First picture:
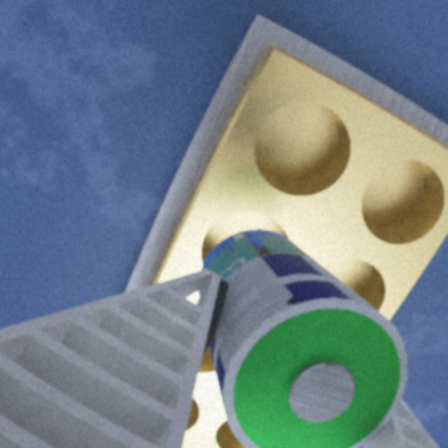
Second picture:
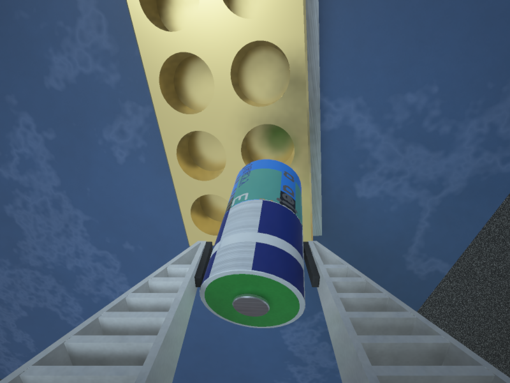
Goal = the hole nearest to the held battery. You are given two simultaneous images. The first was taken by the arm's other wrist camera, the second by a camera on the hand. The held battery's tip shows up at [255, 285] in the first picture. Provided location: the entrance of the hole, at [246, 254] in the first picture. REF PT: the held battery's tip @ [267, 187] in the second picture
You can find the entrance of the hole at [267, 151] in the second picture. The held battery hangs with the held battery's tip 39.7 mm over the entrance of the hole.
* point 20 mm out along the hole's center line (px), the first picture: [248, 280]
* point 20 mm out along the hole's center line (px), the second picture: [264, 160]
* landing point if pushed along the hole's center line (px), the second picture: [273, 164]
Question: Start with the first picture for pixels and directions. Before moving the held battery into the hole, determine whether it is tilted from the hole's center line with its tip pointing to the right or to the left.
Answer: left
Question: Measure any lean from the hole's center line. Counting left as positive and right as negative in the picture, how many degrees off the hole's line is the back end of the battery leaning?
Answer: -8°
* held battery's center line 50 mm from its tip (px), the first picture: [303, 362]
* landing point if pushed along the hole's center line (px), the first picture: [249, 231]
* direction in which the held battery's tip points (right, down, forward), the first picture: [-0.26, -0.19, 0.95]
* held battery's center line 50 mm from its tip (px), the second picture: [255, 273]
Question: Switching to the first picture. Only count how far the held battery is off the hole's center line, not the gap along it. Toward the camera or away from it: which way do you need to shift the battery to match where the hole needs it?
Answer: Away
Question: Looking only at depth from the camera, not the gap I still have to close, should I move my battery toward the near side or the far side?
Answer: Toward the far side.
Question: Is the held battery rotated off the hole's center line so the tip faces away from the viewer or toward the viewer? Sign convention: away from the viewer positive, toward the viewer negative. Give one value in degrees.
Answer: 11
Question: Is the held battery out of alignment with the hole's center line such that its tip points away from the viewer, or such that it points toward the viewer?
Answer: away
